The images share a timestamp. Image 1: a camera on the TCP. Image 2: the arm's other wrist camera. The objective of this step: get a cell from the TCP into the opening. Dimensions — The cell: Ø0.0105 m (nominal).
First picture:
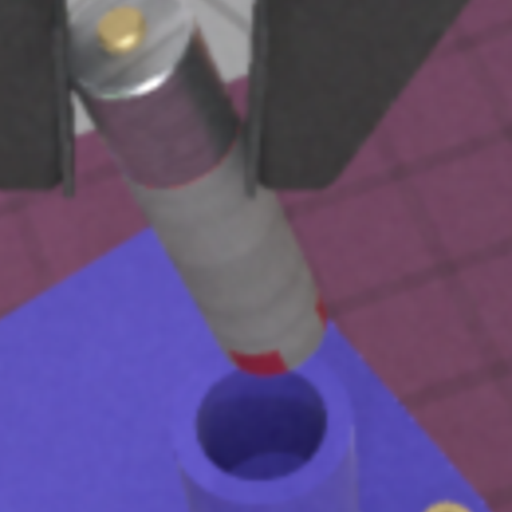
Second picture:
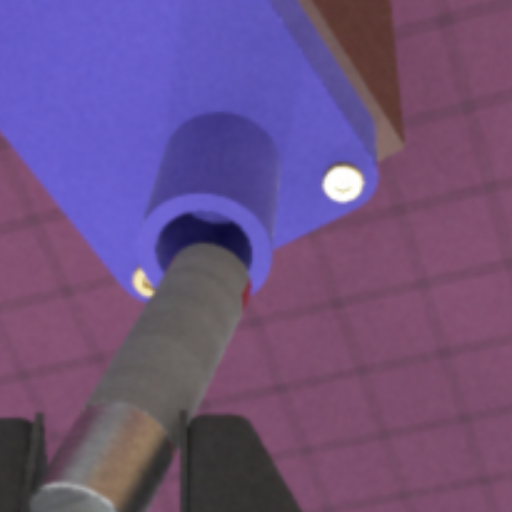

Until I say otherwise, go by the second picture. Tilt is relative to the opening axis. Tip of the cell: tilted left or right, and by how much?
Right by 10.2°

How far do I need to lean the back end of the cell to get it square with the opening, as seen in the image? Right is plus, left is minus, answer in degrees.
10.2°

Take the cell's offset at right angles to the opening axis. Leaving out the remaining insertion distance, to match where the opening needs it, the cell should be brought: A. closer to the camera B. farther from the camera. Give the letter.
B

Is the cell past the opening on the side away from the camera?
No
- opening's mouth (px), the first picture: (261, 422)
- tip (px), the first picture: (273, 328)
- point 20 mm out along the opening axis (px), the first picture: (244, 317)
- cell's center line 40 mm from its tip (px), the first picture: (141, 68)
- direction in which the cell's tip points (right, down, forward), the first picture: [0.30, 0.42, 0.85]
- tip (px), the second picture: (210, 279)
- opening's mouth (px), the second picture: (203, 253)
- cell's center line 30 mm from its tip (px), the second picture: (127, 434)
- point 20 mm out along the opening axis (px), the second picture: (185, 340)
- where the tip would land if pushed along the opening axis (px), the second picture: (220, 231)
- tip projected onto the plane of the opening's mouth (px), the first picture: (281, 389)
